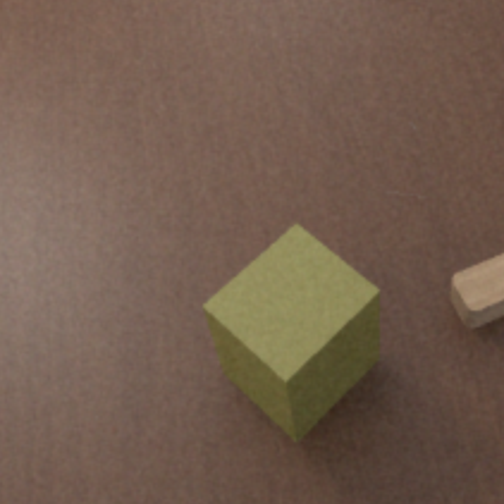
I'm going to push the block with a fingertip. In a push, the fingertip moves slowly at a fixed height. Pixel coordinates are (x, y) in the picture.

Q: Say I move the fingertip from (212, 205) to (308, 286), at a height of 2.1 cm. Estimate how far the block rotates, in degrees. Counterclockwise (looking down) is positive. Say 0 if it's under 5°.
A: -30
